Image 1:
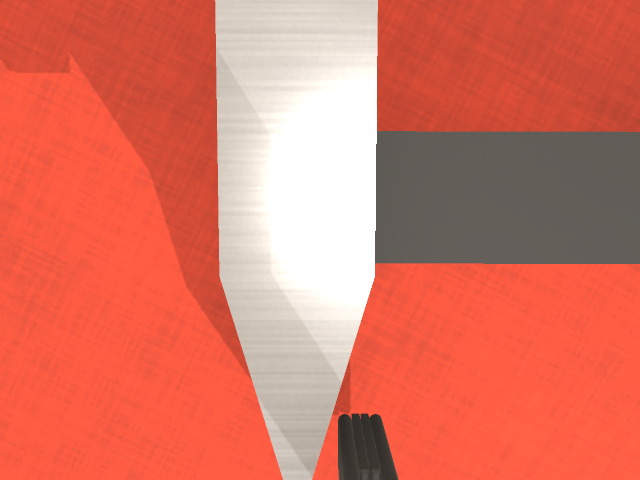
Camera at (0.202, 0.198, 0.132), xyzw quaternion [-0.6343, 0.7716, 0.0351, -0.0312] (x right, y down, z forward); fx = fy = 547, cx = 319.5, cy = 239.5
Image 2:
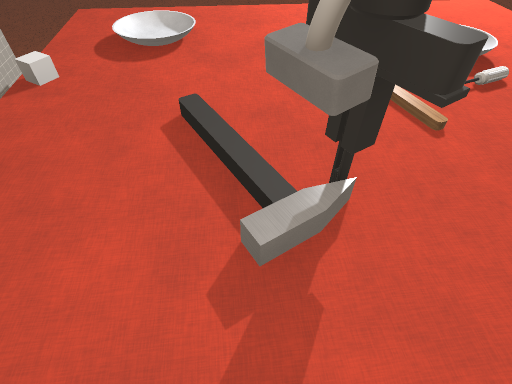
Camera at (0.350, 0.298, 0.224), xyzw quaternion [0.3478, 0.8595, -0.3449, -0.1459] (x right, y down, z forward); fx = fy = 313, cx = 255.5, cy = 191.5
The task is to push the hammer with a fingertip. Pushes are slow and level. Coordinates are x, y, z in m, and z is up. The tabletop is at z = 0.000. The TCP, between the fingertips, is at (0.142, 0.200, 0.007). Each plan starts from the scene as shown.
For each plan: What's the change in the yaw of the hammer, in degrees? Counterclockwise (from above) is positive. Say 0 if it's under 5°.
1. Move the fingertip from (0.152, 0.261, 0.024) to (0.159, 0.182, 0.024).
30
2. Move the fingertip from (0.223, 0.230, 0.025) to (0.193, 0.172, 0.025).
0
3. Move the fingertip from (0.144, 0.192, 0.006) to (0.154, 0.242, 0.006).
-26
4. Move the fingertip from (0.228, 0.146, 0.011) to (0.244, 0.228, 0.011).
43
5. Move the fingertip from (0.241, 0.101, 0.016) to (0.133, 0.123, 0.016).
-40
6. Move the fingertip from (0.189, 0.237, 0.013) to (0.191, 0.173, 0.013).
20
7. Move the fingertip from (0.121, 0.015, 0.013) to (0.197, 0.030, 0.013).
17
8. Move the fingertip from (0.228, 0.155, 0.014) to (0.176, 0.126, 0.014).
-21
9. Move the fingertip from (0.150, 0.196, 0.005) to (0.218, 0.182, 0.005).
7
